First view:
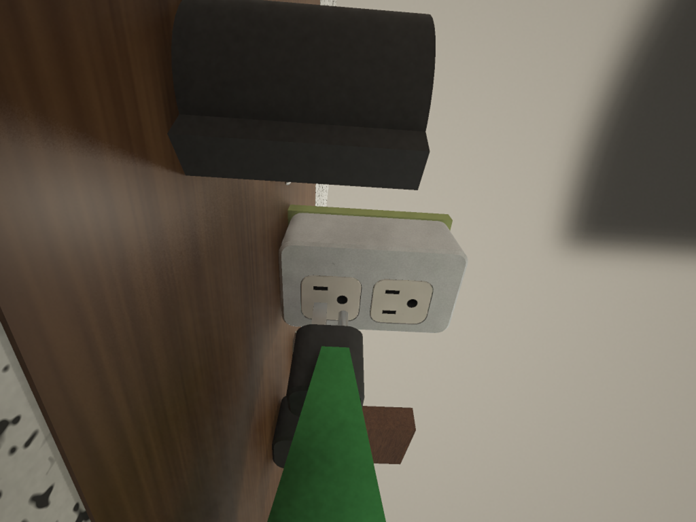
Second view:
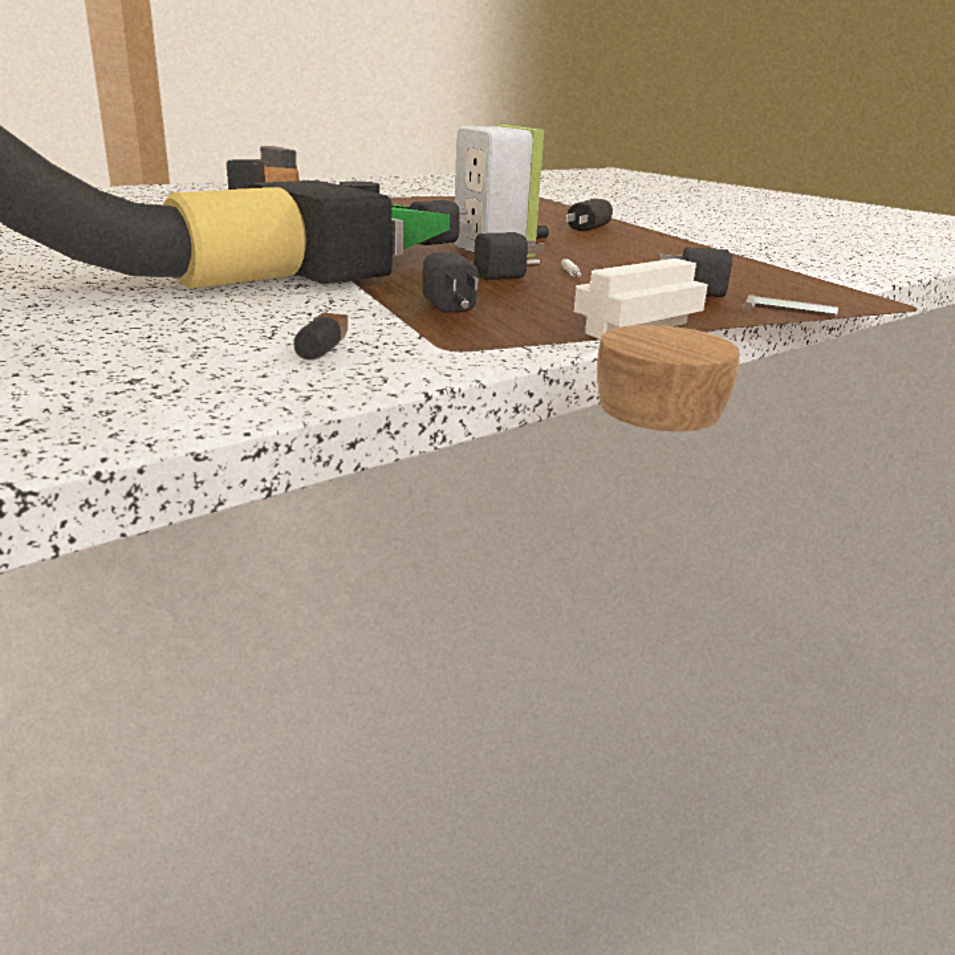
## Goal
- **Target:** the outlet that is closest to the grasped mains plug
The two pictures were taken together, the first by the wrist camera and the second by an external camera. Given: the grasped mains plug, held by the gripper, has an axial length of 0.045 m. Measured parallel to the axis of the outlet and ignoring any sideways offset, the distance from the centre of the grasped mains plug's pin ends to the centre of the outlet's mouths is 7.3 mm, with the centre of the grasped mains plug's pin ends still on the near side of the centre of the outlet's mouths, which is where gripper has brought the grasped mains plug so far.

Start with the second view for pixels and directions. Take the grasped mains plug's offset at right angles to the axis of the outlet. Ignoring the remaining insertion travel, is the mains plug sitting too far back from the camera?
No.
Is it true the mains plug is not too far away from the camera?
Yes
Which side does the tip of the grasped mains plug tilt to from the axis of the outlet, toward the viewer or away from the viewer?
Away
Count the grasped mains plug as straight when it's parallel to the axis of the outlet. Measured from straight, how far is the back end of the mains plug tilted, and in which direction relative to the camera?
11°, toward the camera
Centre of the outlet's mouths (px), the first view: x=330, y=299
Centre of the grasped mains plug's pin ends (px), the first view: x=331, y=312
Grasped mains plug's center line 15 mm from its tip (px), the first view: x=329, y=338
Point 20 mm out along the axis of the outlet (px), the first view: x=328, y=326
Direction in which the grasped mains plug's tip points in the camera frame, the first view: [0.01, -0.66, 0.75]
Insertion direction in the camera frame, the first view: [0.00, -0.50, 0.86]
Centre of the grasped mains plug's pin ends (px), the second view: x=466, y=219
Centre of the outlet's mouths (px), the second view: x=472, y=219
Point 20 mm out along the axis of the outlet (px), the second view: x=449, y=220
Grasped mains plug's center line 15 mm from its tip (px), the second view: x=450, y=220
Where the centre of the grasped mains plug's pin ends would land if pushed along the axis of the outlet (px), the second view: x=474, y=219
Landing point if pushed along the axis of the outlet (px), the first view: x=331, y=303
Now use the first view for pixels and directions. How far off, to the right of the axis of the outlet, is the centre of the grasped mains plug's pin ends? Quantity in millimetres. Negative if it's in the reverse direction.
+1
